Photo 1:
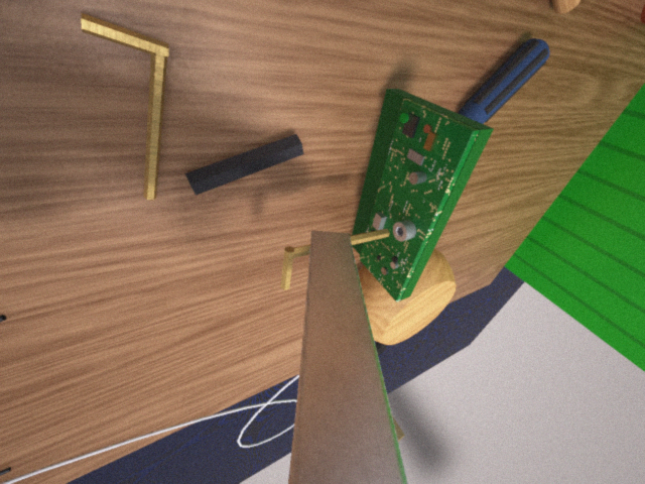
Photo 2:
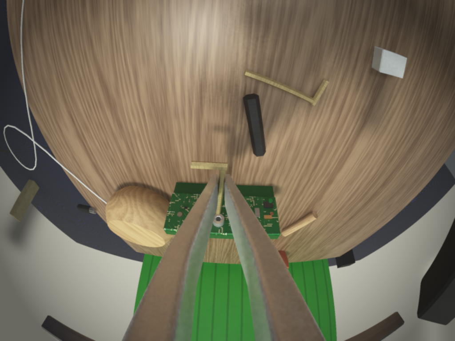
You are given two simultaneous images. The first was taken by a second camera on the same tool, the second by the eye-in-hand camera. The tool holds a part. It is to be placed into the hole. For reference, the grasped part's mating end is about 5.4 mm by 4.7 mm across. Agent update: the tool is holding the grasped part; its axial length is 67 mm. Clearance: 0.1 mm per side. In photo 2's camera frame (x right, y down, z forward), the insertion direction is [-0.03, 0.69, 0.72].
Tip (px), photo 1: (386, 232)
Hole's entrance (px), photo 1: (399, 231)
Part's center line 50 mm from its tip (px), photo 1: (314, 248)
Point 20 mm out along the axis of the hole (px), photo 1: (373, 239)
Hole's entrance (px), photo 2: (218, 218)
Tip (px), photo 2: (217, 212)
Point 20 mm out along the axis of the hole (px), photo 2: (217, 208)
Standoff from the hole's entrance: 0.0073 m
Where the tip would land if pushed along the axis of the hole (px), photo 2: (217, 216)
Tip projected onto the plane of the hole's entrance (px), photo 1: (396, 229)

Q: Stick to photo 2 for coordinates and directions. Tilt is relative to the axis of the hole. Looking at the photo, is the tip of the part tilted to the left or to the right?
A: To the left.

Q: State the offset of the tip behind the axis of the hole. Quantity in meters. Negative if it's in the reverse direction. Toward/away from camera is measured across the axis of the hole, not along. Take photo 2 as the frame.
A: 0.0029

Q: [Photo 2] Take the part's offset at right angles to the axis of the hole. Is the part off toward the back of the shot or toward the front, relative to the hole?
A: Toward the back

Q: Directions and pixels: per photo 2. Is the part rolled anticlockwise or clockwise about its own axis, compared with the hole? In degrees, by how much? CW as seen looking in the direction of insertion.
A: Hard to tell from this view: somewhere between 12° clockwise and 19° anticlockwise. I'd look again from closer, or from another side.

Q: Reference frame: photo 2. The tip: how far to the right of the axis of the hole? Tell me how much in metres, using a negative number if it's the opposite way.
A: -0.0004

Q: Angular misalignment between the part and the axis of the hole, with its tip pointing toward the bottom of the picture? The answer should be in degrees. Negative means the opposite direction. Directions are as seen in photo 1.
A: 3

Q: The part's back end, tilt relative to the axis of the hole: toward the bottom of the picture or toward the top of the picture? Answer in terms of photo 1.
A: Up
